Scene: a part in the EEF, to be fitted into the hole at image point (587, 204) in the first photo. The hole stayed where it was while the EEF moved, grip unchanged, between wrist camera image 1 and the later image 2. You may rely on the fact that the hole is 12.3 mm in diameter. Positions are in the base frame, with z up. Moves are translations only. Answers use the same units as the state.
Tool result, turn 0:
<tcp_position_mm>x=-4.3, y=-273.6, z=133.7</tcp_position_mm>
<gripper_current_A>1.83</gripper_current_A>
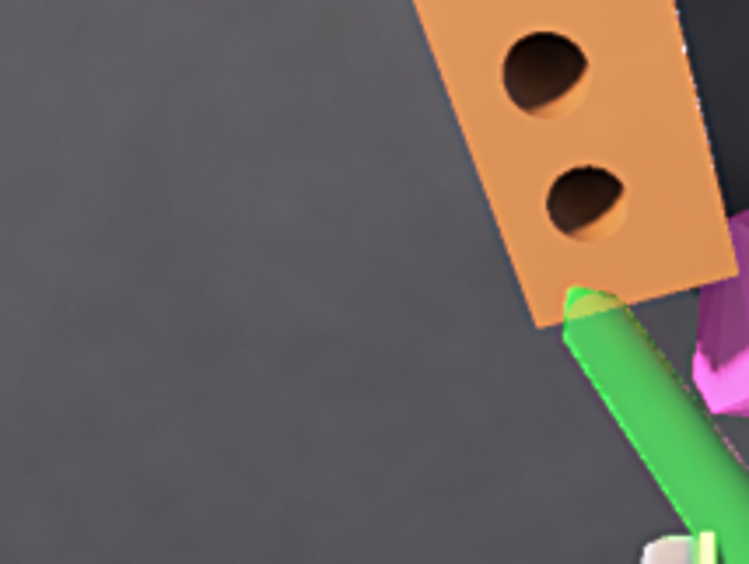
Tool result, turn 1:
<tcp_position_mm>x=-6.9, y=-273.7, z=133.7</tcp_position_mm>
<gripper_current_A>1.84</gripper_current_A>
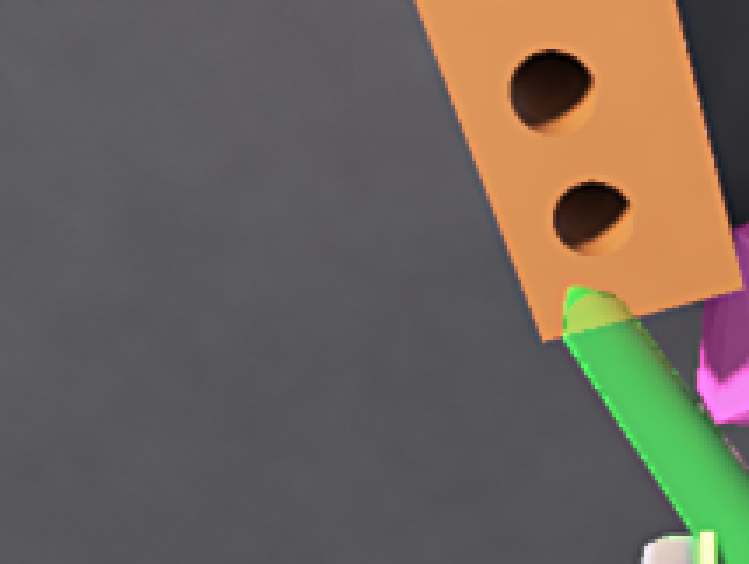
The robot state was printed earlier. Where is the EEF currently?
x=-6.9, y=-273.7, z=133.7
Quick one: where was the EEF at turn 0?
x=-4.3, y=-273.6, z=133.7
